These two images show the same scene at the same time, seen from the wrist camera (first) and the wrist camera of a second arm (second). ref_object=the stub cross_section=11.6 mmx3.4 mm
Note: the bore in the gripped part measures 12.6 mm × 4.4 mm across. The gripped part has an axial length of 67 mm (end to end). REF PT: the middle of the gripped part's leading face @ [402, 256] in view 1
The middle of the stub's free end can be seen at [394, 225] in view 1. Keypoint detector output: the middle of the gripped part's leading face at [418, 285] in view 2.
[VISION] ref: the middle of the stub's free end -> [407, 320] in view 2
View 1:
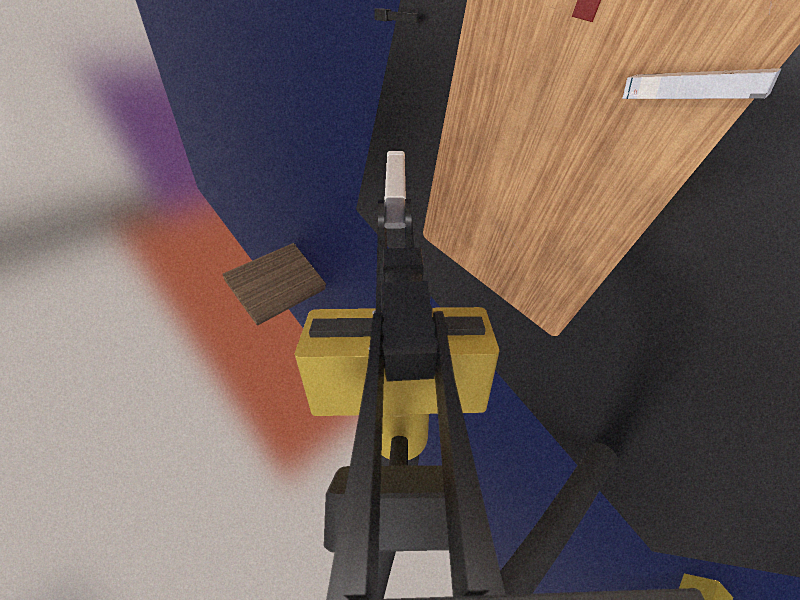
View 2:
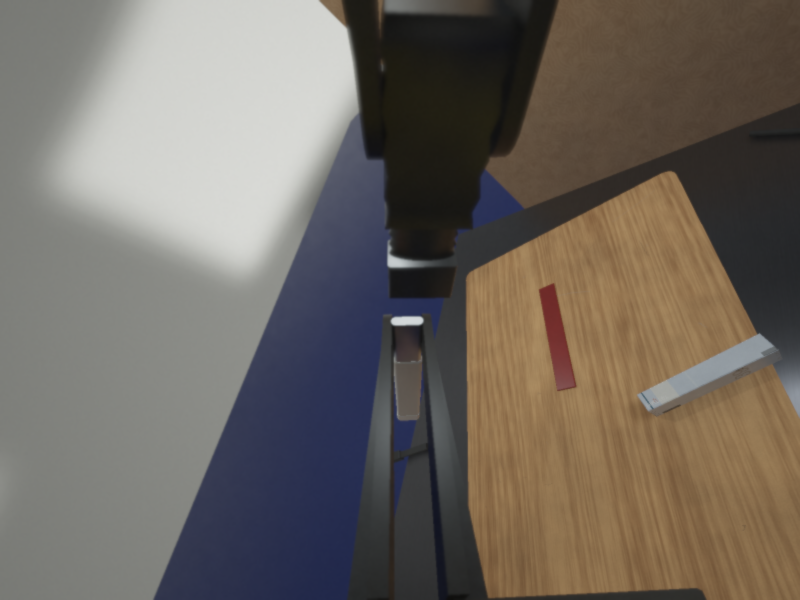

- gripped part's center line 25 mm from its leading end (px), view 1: [404, 290]
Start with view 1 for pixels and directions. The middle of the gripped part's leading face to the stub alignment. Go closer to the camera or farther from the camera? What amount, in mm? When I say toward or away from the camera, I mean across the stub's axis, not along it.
3.2 mm closer
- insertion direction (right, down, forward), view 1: [-0.03, -0.71, 0.71]
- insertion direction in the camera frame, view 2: [0.00, 0.61, 0.79]
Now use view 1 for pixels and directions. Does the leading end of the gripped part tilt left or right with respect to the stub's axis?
left
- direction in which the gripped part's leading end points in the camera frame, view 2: [-0.04, 0.60, 0.80]
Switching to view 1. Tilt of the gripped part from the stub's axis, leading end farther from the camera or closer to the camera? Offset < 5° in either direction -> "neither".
neither
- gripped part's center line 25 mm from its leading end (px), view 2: [424, 220]
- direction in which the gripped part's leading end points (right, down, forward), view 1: [-0.06, -0.71, 0.70]
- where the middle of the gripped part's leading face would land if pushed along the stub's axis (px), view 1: [401, 230]
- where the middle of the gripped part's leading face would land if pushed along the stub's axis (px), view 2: [417, 327]
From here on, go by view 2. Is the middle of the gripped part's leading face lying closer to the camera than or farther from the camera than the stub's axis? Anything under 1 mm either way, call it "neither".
closer
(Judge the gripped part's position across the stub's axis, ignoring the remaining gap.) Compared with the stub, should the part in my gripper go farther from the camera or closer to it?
It should go farther from the camera.
